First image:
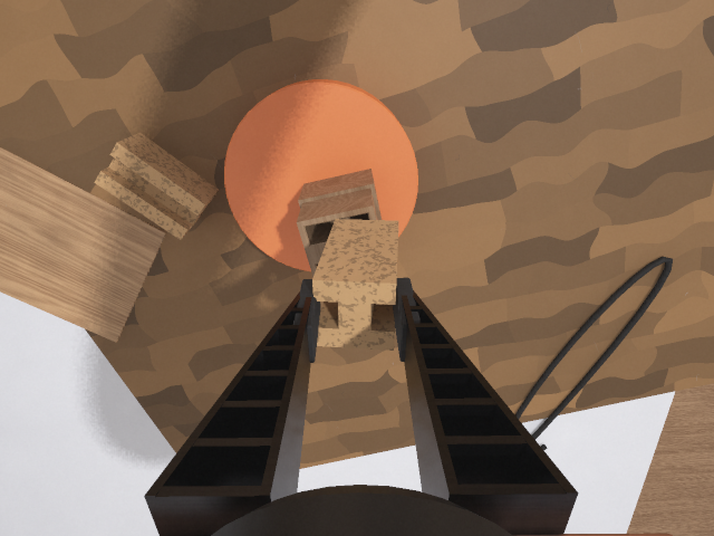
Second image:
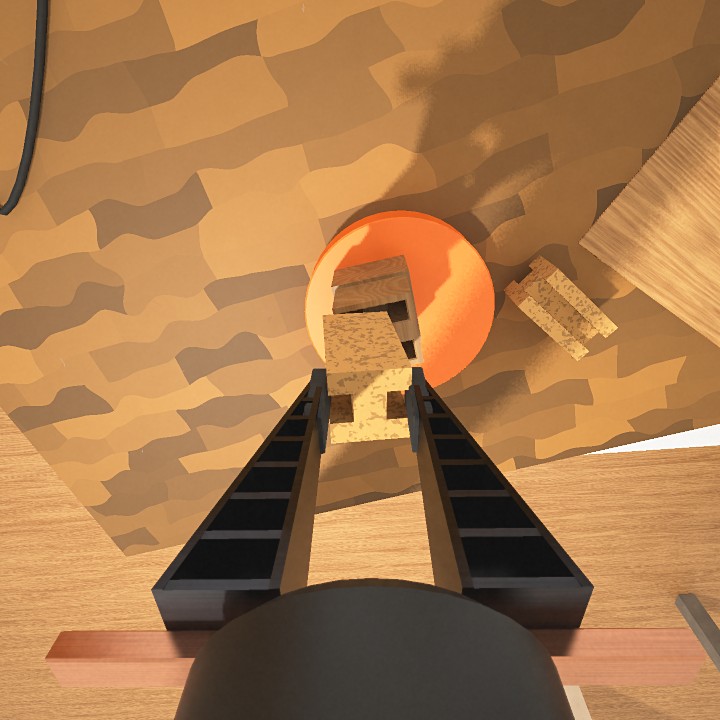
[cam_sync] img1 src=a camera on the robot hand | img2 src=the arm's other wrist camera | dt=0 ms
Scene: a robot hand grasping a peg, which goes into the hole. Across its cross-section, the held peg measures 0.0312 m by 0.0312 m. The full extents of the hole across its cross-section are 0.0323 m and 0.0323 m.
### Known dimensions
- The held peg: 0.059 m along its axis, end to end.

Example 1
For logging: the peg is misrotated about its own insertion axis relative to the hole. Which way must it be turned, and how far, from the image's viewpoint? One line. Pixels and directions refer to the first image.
counterclockwise 12 degrees
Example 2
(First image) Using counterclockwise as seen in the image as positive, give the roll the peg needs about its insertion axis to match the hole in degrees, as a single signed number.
12
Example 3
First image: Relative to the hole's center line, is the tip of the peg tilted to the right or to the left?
right
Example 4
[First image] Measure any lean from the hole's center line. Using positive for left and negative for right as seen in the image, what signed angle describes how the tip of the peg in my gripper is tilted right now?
-6°
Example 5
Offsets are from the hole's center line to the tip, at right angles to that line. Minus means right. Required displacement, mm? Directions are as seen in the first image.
12 mm
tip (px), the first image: x=366, y=248
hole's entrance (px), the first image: x=343, y=249
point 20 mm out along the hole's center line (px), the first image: x=342, y=267
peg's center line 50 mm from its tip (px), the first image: x=356, y=303
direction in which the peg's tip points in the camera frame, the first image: [0.12, -0.49, 0.87]
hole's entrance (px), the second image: x=379, y=336
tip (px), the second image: x=355, y=342
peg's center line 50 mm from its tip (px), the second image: x=367, y=394
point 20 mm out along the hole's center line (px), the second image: x=380, y=355
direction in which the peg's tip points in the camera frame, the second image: [-0.10, -0.45, 0.89]
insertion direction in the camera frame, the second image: [0.01, -0.47, 0.88]
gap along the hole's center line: 3 mm
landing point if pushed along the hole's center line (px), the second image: x=355, y=339
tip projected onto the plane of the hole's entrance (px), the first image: x=366, y=246
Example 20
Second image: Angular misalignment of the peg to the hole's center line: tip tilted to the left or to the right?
left
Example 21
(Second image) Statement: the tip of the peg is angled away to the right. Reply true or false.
false
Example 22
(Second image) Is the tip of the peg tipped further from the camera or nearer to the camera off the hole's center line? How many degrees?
further, 1 degree
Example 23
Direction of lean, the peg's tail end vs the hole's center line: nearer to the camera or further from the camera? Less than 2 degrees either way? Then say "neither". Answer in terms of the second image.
neither
